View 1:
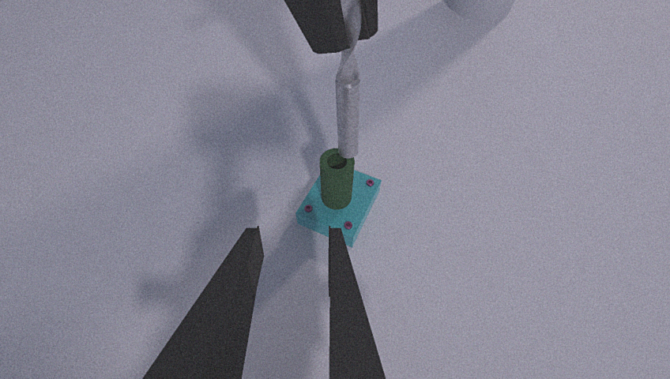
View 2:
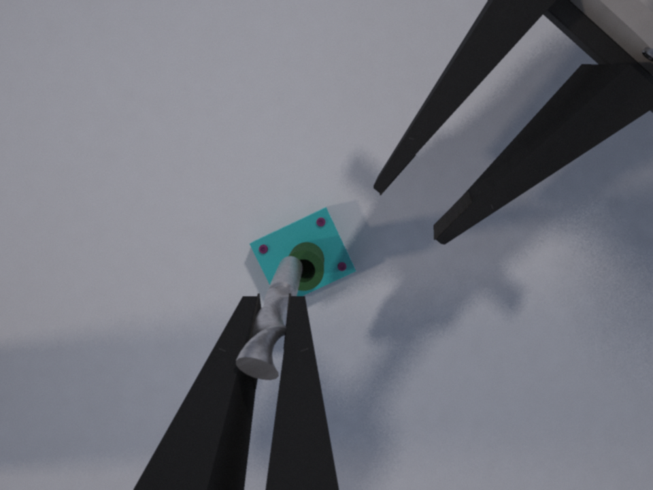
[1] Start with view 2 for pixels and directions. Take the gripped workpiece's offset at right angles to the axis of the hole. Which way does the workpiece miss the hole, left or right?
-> left
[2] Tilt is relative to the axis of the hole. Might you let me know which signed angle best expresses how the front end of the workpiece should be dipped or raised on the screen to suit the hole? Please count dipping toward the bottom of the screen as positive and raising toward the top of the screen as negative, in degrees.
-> +4°
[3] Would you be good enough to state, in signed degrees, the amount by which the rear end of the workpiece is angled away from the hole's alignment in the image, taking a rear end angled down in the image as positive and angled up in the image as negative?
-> +4°
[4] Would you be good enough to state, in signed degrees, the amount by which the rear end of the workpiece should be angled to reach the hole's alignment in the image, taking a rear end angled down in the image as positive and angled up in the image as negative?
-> -4°
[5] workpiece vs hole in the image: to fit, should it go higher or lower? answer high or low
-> low
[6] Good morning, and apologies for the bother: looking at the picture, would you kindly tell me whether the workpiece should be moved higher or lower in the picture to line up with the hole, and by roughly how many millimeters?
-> Lower, by 2.5 mm
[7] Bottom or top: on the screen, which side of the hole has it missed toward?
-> top
